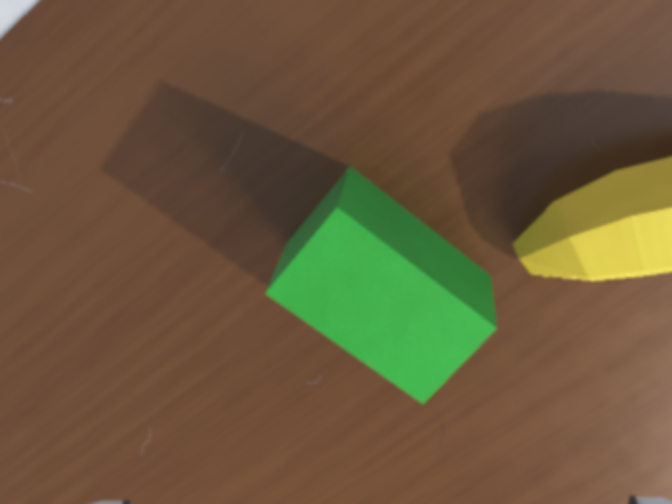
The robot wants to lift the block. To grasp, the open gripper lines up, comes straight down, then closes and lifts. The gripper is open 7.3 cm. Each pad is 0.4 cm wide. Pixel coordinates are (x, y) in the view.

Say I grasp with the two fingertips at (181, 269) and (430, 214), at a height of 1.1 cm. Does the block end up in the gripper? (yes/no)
no
